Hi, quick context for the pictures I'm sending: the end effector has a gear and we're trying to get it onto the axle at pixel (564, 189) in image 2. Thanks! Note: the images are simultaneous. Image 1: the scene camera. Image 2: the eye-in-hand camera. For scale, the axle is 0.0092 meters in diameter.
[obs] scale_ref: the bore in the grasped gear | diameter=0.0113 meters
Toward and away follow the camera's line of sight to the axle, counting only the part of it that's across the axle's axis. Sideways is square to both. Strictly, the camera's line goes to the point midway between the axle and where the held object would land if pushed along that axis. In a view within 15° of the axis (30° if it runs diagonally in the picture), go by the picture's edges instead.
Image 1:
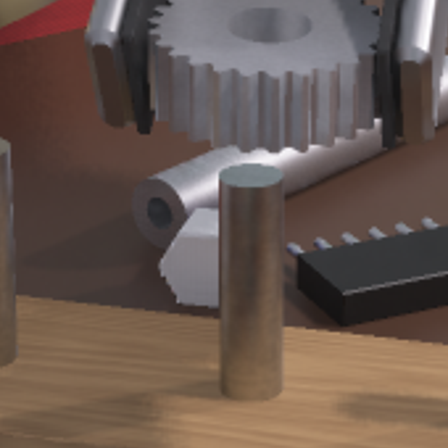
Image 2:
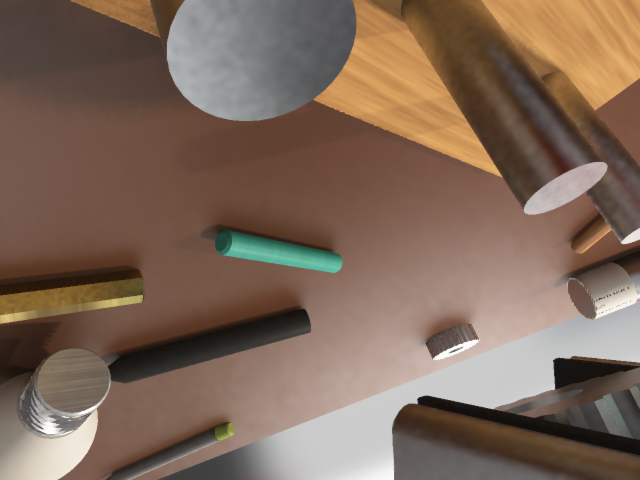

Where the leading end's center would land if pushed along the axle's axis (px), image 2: (467, 274)
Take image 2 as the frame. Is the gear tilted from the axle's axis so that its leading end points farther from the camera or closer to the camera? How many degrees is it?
Closer, 4.1 degrees
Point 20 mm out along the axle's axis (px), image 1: (250, 41)
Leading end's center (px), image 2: (536, 403)
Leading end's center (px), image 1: (268, 99)
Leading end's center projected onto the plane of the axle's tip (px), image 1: (268, 228)
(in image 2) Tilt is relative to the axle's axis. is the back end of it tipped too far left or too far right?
left
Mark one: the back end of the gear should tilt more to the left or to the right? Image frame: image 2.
right
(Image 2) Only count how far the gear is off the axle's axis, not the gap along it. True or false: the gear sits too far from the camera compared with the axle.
True
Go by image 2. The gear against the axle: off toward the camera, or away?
away
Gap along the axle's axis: 18 mm
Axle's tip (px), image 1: (251, 175)
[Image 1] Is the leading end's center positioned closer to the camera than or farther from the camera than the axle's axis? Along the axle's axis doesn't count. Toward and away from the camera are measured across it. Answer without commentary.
Closer
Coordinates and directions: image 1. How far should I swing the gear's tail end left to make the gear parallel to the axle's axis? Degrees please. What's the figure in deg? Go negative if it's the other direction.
0.8
